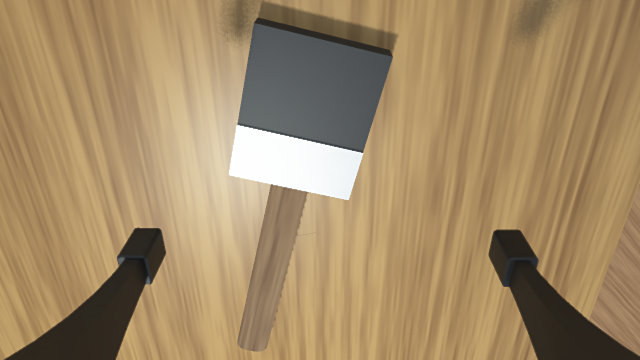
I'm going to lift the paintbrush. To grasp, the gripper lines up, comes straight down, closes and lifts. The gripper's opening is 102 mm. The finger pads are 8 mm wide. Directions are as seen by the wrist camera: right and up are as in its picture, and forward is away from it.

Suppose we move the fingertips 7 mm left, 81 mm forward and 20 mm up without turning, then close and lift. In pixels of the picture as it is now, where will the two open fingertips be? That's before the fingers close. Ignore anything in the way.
(205, 178) and (415, 179)

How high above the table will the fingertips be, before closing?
8 mm

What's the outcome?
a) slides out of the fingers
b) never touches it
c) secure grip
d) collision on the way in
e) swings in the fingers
c
